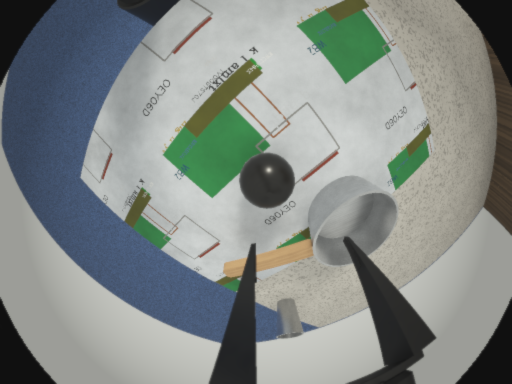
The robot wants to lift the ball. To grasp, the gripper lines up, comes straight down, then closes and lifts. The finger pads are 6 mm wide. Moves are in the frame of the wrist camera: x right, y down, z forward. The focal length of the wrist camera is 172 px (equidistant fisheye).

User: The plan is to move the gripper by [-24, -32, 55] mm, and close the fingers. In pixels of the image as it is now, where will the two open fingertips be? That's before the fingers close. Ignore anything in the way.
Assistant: [234, 202] and [303, 200]

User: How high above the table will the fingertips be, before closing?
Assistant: 38 mm

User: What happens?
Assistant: It slips out as the fingers close.
